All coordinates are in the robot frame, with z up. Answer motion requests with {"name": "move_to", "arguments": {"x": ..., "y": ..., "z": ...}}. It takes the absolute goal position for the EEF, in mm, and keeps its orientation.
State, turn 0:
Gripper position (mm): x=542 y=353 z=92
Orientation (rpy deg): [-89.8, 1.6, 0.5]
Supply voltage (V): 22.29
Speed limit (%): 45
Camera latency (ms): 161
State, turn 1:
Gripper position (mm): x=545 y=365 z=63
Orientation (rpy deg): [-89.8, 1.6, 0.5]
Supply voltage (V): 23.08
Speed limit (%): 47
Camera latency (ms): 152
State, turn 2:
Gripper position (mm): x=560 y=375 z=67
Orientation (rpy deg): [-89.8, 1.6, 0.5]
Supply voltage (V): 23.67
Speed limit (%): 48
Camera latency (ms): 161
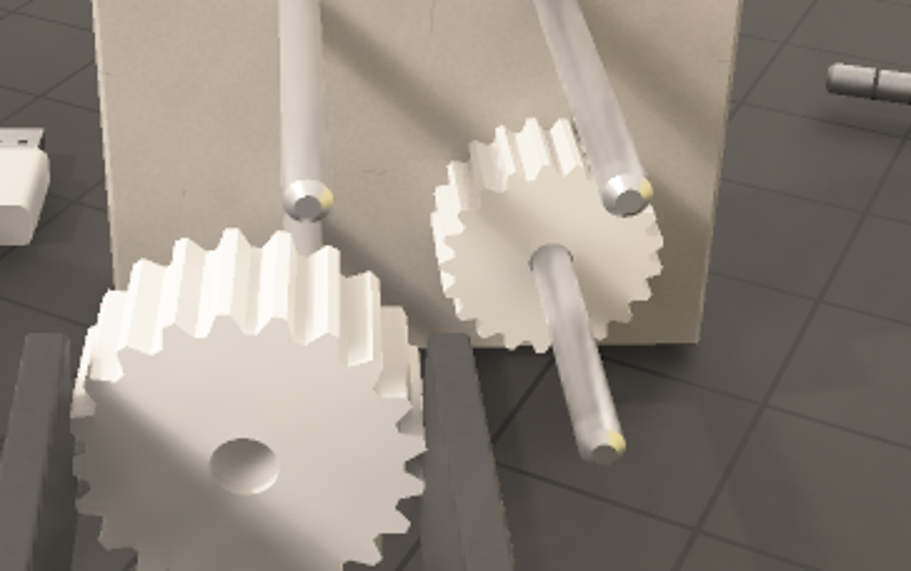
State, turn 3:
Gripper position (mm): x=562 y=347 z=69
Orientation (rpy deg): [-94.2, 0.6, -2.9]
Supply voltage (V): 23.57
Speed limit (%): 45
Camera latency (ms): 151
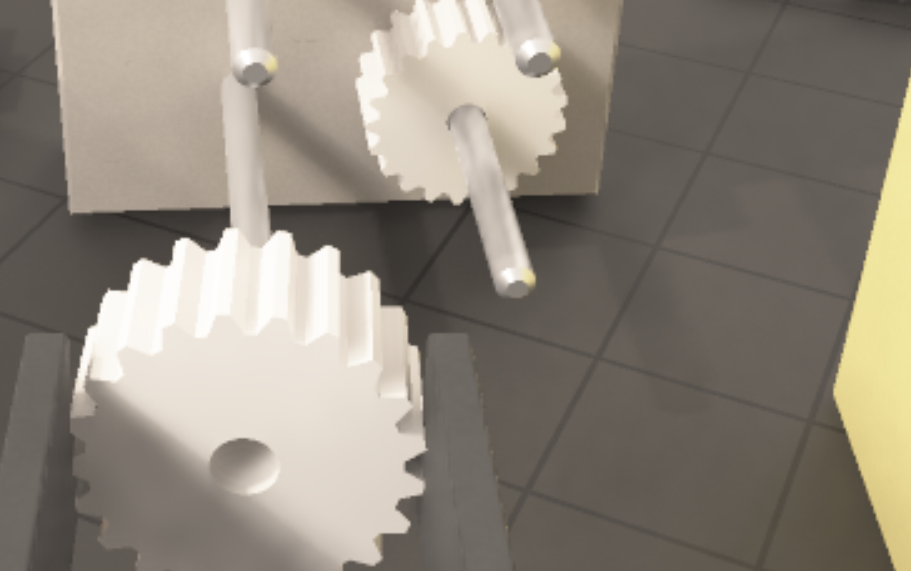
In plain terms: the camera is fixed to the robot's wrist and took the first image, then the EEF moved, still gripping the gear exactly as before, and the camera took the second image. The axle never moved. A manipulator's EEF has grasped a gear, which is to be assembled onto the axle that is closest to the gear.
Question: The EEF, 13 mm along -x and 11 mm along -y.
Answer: {"name": "move_to", "arguments": {"x": 549, "y": 336, "z": 69}}
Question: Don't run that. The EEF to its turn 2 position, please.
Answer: {"name": "move_to", "arguments": {"x": 560, "y": 375, "z": 67}}
